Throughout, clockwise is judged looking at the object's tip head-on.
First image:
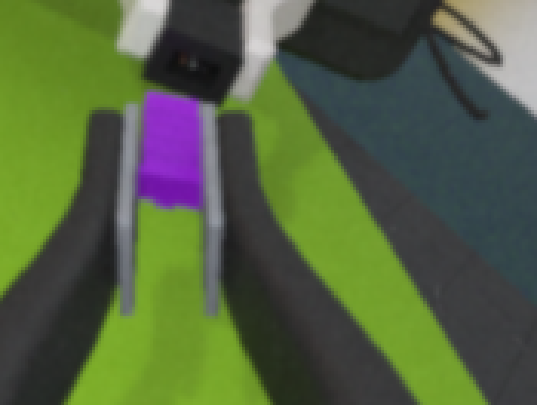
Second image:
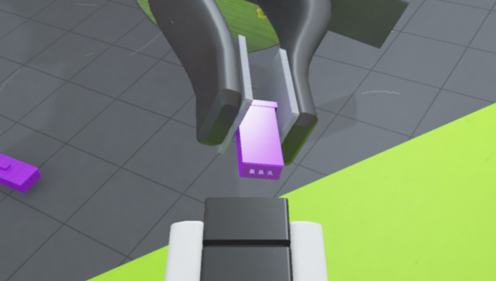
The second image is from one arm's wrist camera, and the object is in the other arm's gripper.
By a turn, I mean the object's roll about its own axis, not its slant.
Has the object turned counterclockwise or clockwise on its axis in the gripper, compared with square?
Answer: counterclockwise
